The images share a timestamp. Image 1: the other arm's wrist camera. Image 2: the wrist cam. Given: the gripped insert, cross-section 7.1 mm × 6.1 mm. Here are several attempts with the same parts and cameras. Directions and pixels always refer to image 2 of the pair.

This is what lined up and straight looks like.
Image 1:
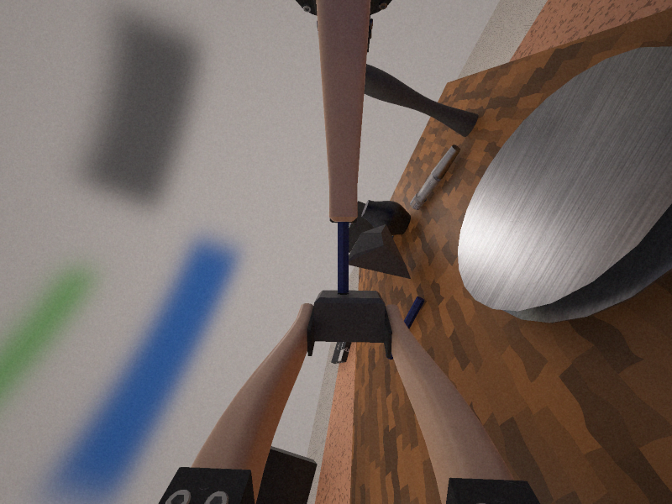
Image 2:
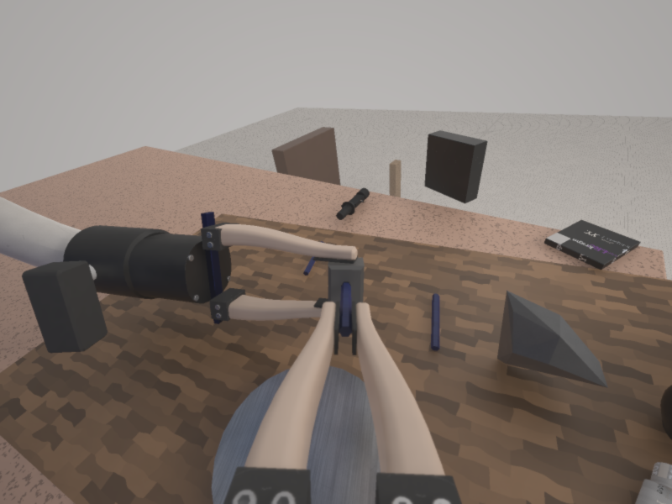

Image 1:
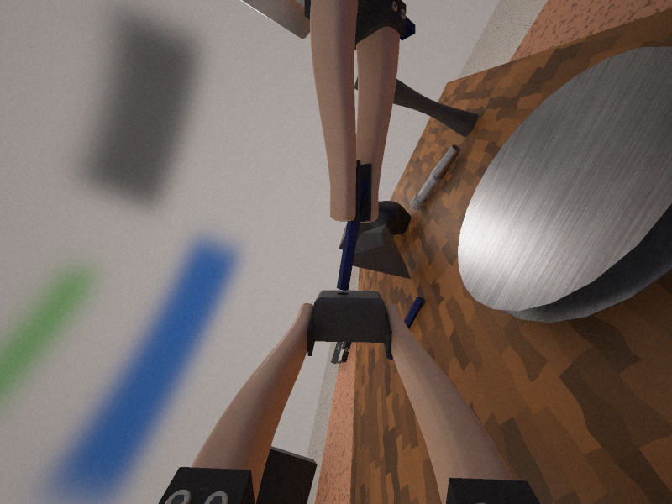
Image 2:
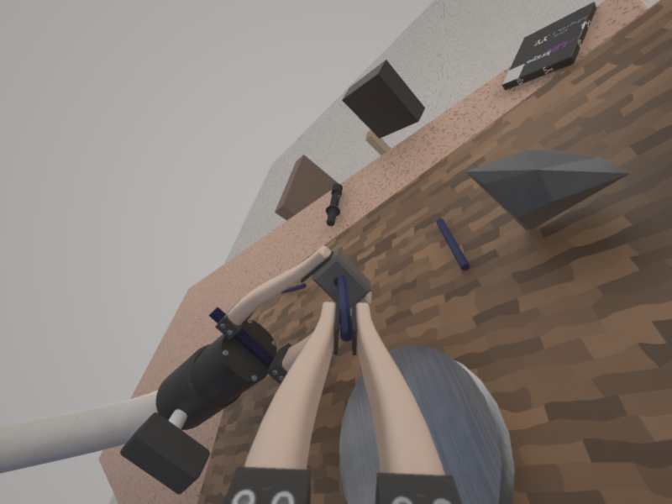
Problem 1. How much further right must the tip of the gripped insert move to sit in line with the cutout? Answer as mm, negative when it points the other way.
-2
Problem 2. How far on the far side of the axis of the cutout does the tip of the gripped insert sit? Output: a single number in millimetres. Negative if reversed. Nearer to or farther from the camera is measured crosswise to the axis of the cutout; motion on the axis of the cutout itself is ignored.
-3
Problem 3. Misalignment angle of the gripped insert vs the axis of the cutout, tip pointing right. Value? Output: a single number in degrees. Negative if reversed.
-5
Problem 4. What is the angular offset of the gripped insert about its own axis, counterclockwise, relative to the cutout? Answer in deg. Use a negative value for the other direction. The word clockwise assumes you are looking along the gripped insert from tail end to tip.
-23
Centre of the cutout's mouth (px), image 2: (338, 282)

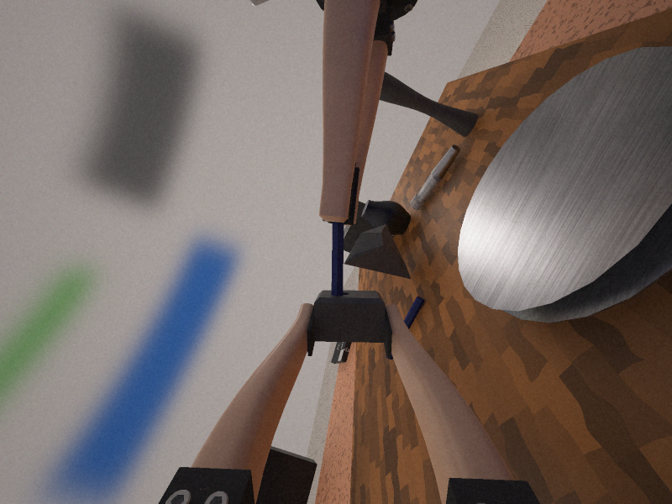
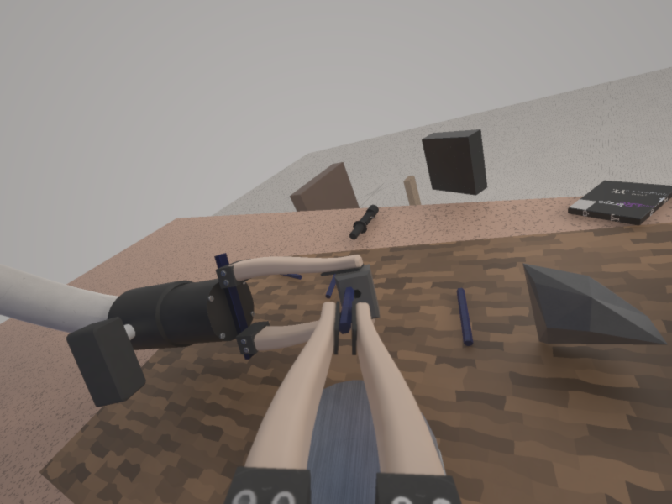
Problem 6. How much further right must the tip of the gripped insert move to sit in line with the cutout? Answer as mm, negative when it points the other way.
5
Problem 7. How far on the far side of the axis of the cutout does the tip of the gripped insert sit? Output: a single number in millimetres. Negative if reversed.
-1
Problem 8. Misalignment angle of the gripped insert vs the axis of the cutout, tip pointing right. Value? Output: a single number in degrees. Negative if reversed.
-1
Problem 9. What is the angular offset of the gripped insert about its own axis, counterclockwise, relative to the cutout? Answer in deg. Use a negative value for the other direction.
-1
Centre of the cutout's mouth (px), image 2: (356, 293)

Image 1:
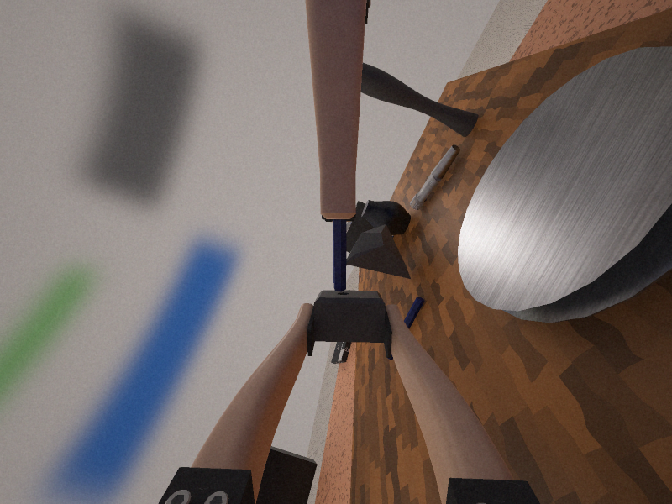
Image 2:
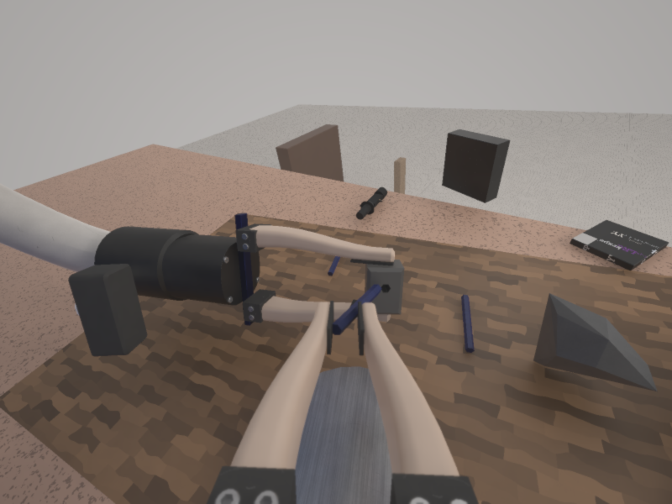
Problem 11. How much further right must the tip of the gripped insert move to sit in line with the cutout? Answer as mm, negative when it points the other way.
6
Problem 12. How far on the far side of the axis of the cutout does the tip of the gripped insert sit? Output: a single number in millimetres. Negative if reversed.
-3
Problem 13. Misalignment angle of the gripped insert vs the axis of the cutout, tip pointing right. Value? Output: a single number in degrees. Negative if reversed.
25
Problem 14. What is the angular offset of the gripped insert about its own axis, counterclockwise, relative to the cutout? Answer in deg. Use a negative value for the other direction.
13
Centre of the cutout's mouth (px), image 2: (385, 288)

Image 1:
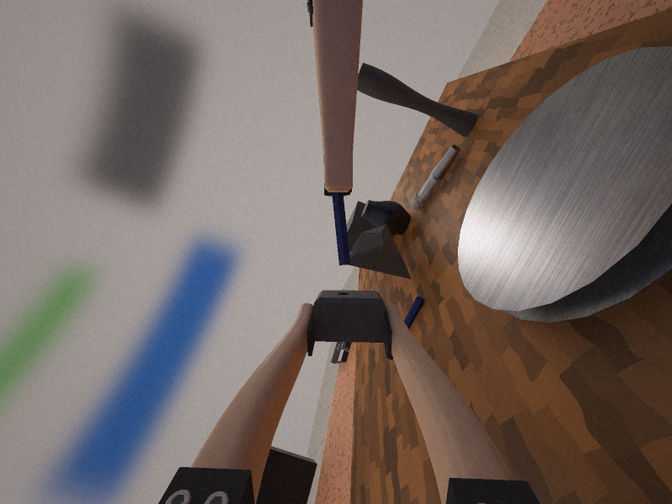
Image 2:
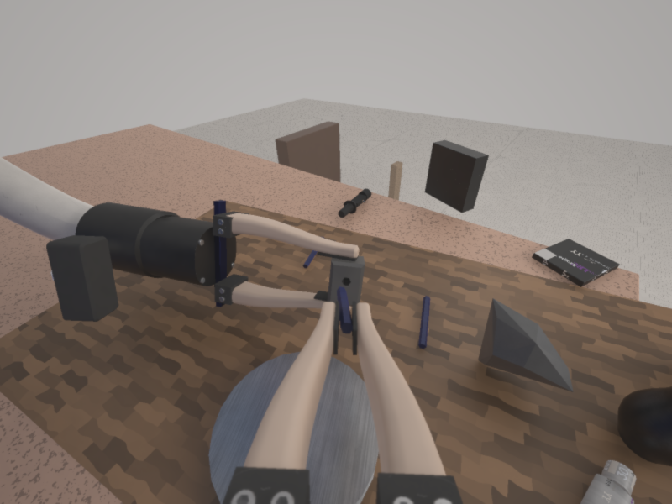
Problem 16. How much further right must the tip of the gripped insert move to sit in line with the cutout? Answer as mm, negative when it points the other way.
3
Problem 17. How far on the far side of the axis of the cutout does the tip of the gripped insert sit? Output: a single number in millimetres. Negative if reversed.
1
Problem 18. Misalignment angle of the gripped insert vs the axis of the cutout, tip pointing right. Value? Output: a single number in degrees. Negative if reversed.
-4
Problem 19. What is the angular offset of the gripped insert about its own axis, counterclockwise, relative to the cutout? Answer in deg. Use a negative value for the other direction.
0
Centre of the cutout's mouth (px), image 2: (346, 281)

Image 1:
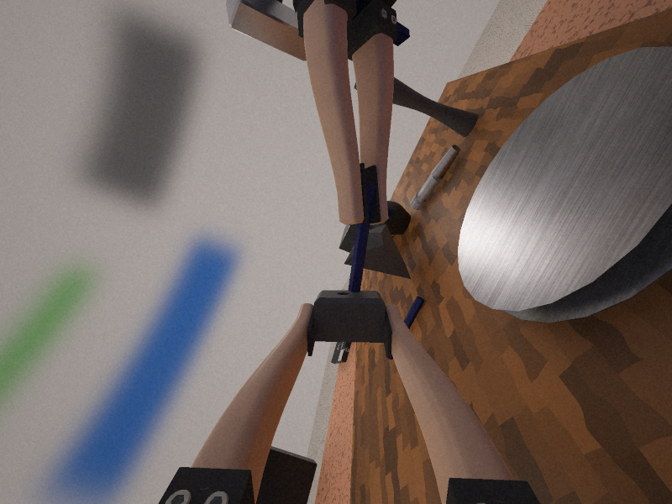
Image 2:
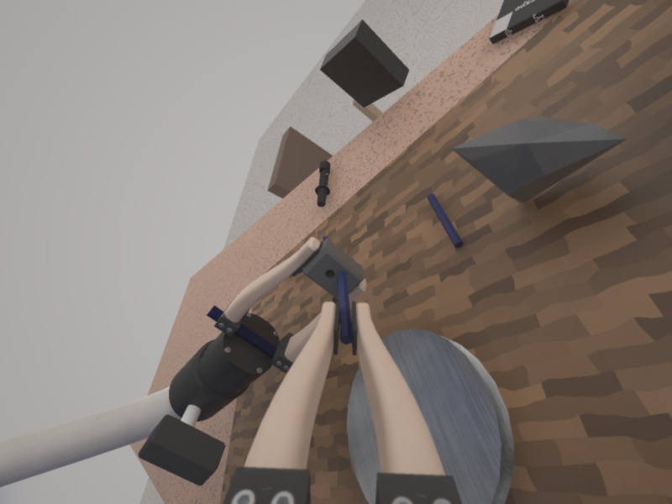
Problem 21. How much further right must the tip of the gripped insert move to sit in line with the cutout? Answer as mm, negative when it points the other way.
-8
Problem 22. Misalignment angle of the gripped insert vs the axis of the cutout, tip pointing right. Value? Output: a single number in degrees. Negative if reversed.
-3
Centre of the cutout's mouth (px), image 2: (330, 273)
